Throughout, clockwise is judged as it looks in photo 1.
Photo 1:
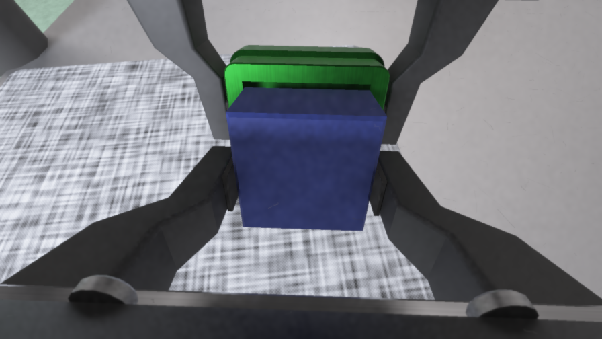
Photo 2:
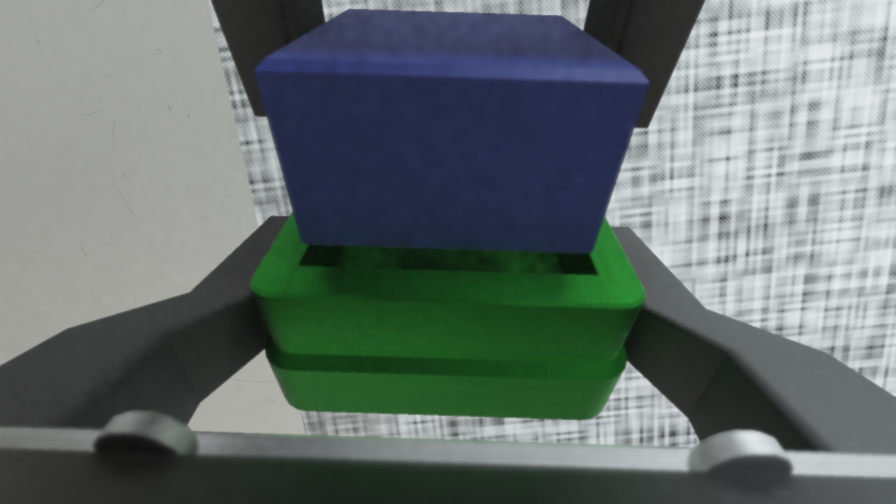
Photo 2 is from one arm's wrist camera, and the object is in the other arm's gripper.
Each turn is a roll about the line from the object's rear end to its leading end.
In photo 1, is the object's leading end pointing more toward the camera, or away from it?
away
